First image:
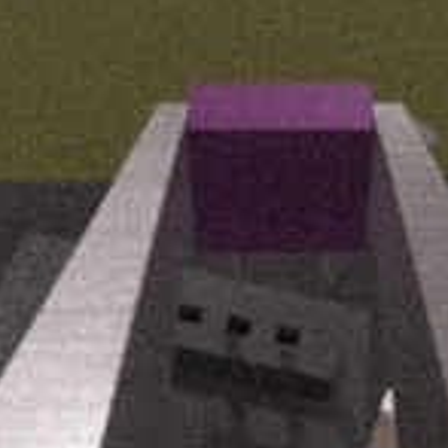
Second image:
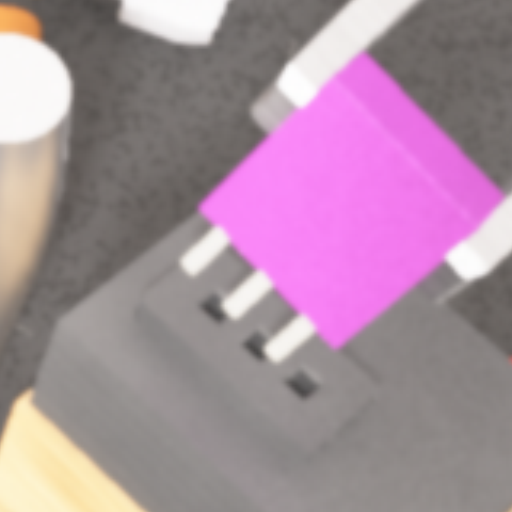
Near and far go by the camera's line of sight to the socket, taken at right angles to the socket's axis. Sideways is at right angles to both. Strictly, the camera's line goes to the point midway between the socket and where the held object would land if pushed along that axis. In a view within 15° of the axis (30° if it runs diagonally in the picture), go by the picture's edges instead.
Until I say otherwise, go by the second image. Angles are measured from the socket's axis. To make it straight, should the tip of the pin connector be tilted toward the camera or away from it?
The tip should be tilted 12.7° away from the camera.
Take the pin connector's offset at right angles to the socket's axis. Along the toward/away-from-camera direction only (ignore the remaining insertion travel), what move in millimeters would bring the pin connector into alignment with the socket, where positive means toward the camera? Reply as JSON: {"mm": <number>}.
{"mm": -3}
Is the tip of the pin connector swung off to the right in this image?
No.
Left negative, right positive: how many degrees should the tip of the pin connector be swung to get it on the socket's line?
16.0°
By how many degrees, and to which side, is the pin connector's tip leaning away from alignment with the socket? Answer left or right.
16.0 degrees, left
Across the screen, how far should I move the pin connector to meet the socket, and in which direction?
6 mm to the right
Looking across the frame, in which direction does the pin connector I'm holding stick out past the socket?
To the left.
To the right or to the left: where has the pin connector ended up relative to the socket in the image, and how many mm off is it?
To the left, 6 mm
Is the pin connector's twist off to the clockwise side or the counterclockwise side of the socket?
counterclockwise
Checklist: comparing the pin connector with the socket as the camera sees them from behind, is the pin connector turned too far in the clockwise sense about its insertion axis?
No
